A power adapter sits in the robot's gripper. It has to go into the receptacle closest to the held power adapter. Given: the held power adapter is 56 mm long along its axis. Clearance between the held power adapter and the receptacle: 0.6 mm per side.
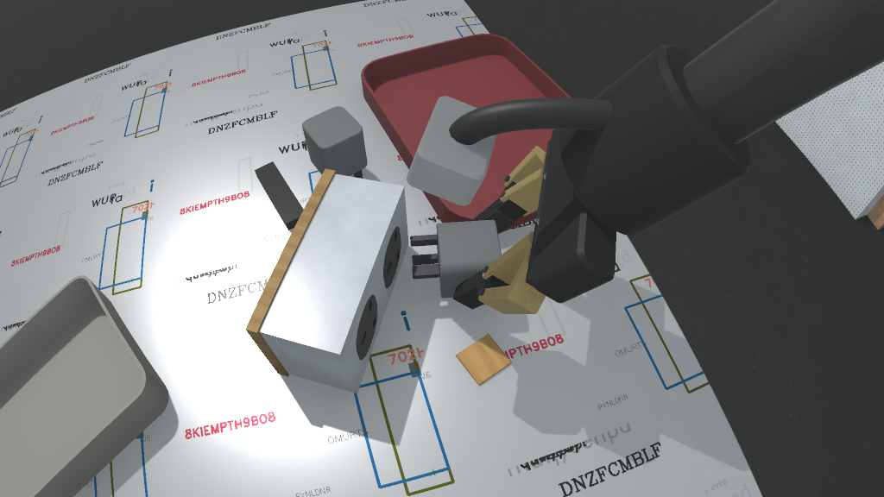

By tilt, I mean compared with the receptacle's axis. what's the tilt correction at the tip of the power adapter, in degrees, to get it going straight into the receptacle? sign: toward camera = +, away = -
-9°
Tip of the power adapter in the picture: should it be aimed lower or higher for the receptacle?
higher
